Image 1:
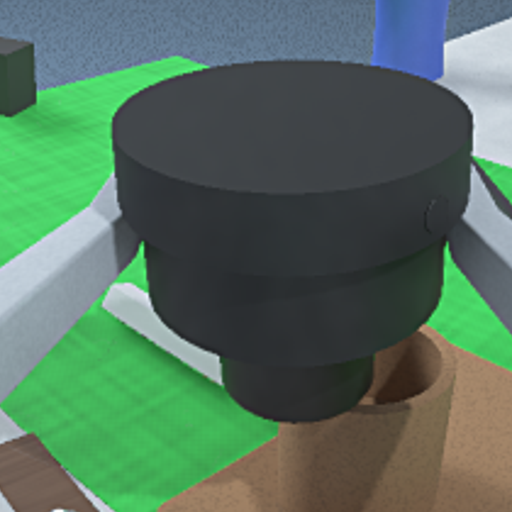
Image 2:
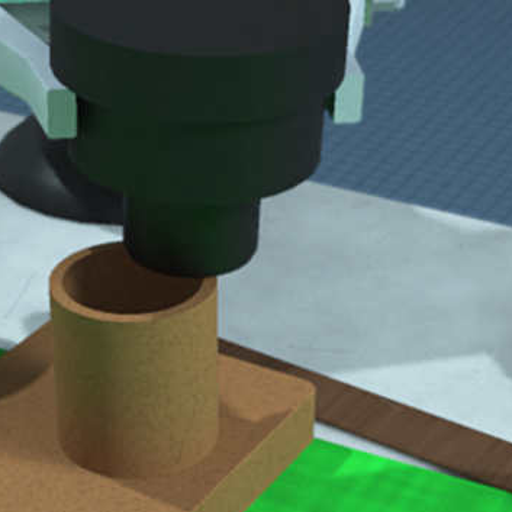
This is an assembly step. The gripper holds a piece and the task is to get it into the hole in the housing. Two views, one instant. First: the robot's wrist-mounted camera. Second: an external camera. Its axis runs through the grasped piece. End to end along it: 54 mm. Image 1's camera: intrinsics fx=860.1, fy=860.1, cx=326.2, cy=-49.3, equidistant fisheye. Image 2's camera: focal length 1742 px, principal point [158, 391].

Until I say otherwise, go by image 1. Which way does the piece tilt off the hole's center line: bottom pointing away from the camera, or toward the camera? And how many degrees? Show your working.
If it were straight, the piece would be seen about 51° from end-on
It's seen about 51° from end-on
Its upper end leans 51 - 51 = 0°
Answer: 0°

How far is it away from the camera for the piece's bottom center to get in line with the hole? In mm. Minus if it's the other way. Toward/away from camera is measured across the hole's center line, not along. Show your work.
Image 1: bottom at [297, 377], hole at [368, 357]
Image 2: bottom at [190, 247], hole at [132, 279]
Let g be the gap along the axis, d the offset away from image 1's camera, and s the offset to the right in image 1
s ≈ -13.2 mm
In image 1 it looks -4.9 mm out along the axis: 0.79 g + 0.61 d + 0.03 s = -4.9
In image 2 it looks 6.2 mm out along the axis: 0.88 g - 0.48 d - 0.05 s = 6.2
Solving: g = 1.3 mm, d = -9.1 mm
Answer: +9.1

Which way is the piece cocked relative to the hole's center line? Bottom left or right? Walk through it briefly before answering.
Bottom at [297, 377]
50 mm back along its center line: [292, 134]
If it were straight, that would be at [307, 135]
The difference has a component of 15.0 px left
At about 6.19 px/mm, that's 15.0 / 6.19 = 2.4 mm
Its upper end leans asin(2.4 / 50) = 3° that way, so its bottom points right
Answer: Right
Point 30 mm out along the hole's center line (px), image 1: [379, 227]
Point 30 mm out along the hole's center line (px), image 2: [127, 144]
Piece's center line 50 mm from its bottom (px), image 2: [199, 17]
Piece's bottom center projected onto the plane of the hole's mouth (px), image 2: [190, 252]
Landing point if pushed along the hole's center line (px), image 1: [297, 382]
